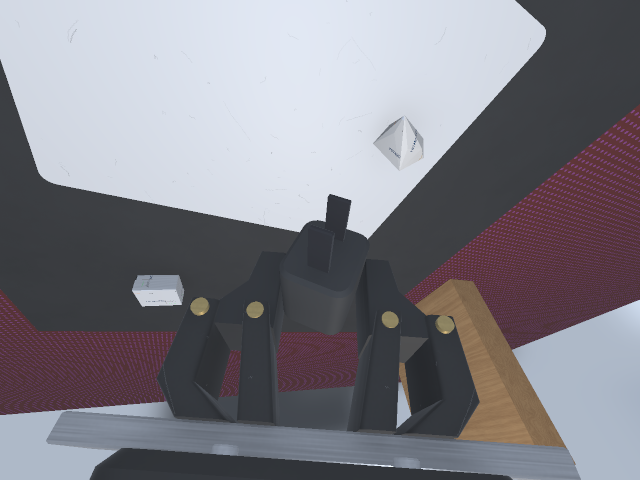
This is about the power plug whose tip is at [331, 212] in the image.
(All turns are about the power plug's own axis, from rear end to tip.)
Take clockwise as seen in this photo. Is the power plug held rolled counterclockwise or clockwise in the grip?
Clockwise
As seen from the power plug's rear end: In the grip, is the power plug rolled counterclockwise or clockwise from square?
Counterclockwise
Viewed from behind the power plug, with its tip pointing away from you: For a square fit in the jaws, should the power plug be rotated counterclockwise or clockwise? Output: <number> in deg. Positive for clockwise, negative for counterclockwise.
20
